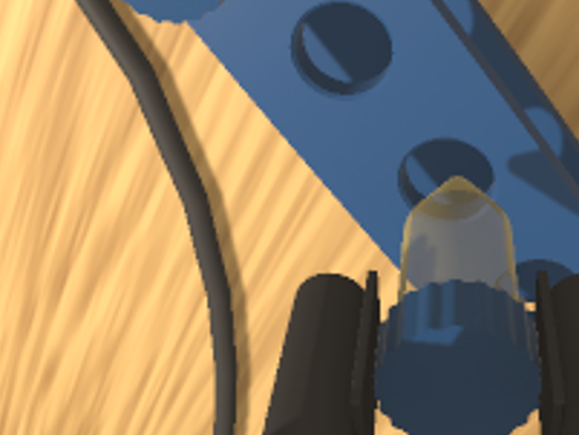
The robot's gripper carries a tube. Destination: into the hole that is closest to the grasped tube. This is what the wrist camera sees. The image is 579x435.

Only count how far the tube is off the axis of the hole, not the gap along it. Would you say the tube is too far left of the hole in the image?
No
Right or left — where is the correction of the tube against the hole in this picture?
Left
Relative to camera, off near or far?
Near
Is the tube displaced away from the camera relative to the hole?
No
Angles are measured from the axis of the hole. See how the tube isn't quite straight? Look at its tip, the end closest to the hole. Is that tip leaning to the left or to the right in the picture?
Left
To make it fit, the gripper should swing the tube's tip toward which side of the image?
Right
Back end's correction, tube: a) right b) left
b
